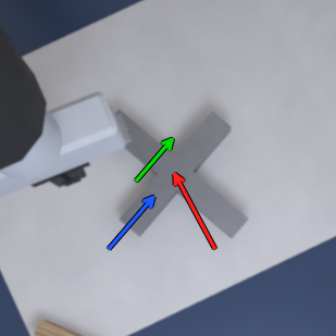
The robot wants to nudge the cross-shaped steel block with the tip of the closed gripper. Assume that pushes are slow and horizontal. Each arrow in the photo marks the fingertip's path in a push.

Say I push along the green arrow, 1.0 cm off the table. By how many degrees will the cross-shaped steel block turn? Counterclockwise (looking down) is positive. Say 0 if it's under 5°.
-31
